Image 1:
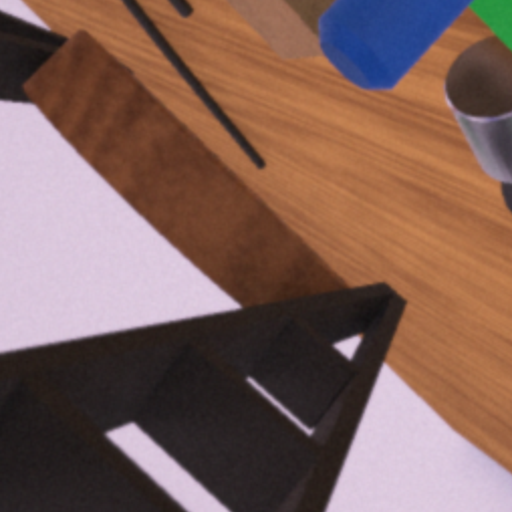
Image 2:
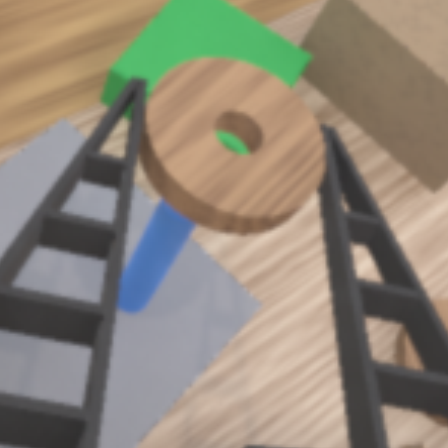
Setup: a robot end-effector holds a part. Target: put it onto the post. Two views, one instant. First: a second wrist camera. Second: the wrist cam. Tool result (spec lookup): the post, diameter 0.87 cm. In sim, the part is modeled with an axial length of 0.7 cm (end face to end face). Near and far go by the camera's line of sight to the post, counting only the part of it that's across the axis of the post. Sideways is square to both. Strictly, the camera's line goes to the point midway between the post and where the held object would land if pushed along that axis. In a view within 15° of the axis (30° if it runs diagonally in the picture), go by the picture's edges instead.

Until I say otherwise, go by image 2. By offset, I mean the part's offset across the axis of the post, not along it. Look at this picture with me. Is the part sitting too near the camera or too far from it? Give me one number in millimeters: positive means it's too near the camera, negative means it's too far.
-4.5 mm
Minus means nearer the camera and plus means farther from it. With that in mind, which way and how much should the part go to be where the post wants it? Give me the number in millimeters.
-4.5 mm
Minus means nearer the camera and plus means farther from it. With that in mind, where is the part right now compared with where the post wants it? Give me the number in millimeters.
+4.5 mm
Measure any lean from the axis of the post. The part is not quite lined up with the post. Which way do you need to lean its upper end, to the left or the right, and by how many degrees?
To the left, 2.0°
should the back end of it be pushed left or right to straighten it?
left
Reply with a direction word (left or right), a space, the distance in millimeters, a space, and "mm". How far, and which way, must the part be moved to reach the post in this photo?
left 2.0 mm
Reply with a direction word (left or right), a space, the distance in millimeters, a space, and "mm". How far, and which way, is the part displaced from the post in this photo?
right 2.0 mm
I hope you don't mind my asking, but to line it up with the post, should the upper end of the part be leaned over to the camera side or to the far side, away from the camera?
Camera side
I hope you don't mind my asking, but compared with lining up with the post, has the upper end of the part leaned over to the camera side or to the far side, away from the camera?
Far side
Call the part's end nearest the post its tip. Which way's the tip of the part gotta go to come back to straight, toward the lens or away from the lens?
Away
